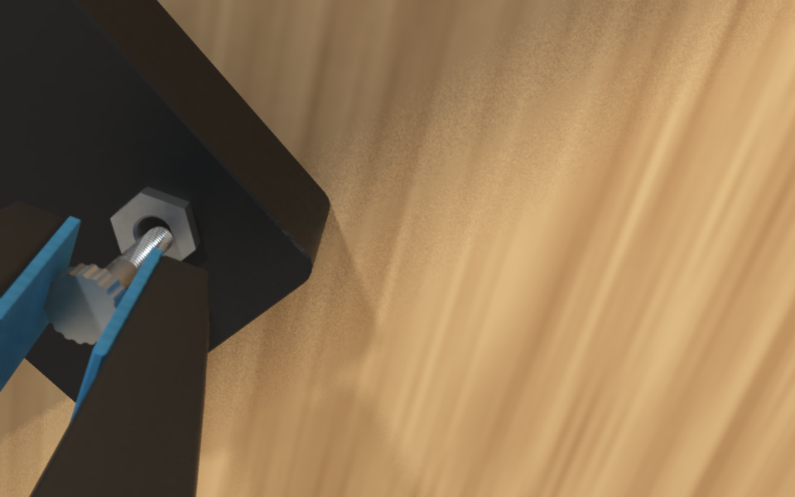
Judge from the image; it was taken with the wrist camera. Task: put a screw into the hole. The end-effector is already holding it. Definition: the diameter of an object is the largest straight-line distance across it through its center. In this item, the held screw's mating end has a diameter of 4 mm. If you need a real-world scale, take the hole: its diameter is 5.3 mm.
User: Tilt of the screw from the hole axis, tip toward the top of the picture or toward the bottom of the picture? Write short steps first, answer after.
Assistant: Tip at (160, 238)
20 mm back along its center line: (96, 295)
If it were straight, that would be at (112, 301)
The difference has a component of 5.4 px toward the top of the picture
At about 7.14 px/mm, that's 5.4 / 7.14 = 0.8 mm
Its back end leans asin(0.8 / 20) = 2° that way, so its tip points toward the bottom of the picture
=> Down
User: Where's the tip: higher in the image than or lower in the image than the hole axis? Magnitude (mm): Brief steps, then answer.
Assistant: Tip at (160, 238), hole at (153, 234)
Gap along the axis ≈ 0.3 mm
Pushed straight in, it lands at (161, 237)
Its miss has a component of 3.4 px toward the bottom of the picture
Scale that way ≈ 6.17 px/mm
Offset = 3.4 / 6.17 = 0.6 mm
=> 0.6 mm lower
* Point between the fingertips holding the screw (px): (103, 280)
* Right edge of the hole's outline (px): (170, 234)
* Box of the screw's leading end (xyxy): [148, 226, 173, 250]
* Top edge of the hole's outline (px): (151, 217)
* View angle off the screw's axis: 32 degrees
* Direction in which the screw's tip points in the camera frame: [0.12, -0.37, 0.92]
